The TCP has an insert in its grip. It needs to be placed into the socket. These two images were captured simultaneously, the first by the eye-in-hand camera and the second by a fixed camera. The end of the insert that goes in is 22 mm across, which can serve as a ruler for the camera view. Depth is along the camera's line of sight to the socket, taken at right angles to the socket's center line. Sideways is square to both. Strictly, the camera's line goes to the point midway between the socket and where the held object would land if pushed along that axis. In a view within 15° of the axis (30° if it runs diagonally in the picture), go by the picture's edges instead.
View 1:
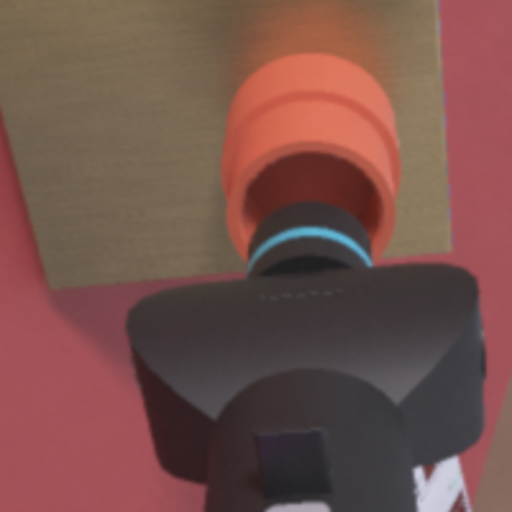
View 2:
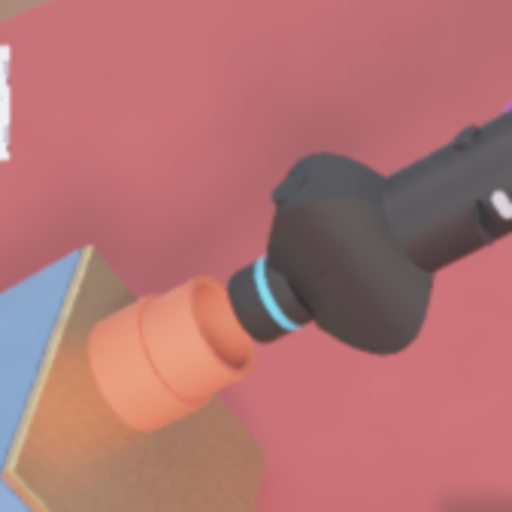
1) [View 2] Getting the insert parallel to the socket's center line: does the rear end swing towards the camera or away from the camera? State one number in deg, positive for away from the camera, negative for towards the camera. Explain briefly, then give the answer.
If it were straight, the insert would be seen about 64° from end-on
It's seen about 64° from end-on
Its rear end leans 64 - 64 = 0°
So: 0

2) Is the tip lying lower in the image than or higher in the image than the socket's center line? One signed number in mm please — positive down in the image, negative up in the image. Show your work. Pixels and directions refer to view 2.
Tip at (249,309), socket at (223,325)
Gap along the axis ≈ 8.3 mm
Pushed straight in, it lands at (226,321)
Its miss has a component of 2.4 px up in the image
Scale that way ≈ 3.62 px/mm
Offset = 2.4 / 3.62 = 0.7 mm
So: -0.7

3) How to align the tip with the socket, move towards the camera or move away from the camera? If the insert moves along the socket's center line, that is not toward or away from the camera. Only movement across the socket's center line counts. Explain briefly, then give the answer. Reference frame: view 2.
View 2: tip at (249,309), socket at (223,325)
View 1: tip at (310,253), socket at (311,217)
Let g be the gap along the axis, d the offset away from view 2's camera, and s the offset downward in view 2
s ≈ -0.7 mm
In view 2 it looks 8.5 mm out along the axis: 0.89 g + 0.45 d = 8.5
In view 1 it looks 6.3 mm out along the axis: 0.49 g + 0.82 d - 0.3 s = 6.3
Solving: g = 8.3 mm, d = 2.5 mm
So: towards

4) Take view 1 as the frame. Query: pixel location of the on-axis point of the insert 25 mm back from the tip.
(310,334)

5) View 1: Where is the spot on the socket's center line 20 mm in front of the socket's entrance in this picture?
(311,276)

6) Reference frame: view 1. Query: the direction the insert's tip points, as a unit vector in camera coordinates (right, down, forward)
[0.00, -0.56, 0.83]

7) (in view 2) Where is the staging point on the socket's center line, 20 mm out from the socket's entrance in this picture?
(281,295)

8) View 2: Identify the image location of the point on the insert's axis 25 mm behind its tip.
(323,270)

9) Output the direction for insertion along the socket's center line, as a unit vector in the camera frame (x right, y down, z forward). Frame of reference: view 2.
[-0.77, 0.32, 0.55]

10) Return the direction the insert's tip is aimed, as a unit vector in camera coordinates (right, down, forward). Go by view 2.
[-0.77, 0.32, 0.55]

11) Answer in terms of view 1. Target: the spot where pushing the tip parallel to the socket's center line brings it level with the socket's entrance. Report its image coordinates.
(309,229)

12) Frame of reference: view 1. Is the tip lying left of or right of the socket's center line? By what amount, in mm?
0.2 mm left
